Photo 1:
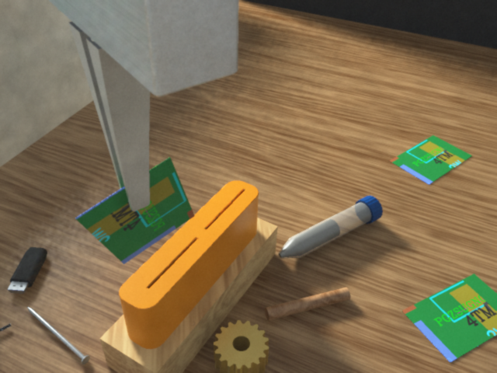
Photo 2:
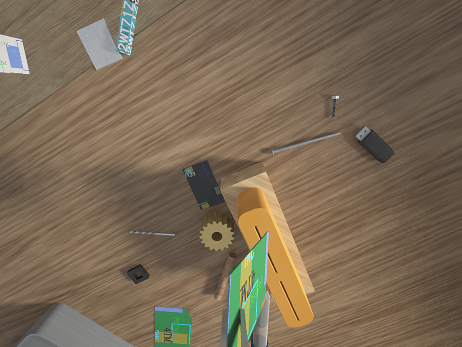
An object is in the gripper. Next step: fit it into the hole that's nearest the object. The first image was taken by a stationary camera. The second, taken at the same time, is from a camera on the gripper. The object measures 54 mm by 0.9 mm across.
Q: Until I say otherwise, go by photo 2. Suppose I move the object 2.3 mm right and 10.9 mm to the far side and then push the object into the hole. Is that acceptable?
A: No. Tilt the object's rear end 15° right and 23° to the far side, pivoting on its tip. Roll it 23° counterclockwise, as seen from its rear end. Then make that move, and push it straight in.
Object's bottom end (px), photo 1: (159, 239)
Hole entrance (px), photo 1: (173, 261)
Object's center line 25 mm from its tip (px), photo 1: (151, 227)
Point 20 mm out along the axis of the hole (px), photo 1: (171, 241)
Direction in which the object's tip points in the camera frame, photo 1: [0.04, 0.39, 0.92]
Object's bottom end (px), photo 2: (266, 265)
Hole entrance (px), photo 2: (266, 250)
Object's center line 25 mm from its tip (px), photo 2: (259, 278)
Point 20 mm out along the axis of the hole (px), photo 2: (269, 265)
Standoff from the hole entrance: 31.9 mm
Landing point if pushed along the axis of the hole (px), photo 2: (261, 241)
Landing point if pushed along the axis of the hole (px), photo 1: (163, 272)
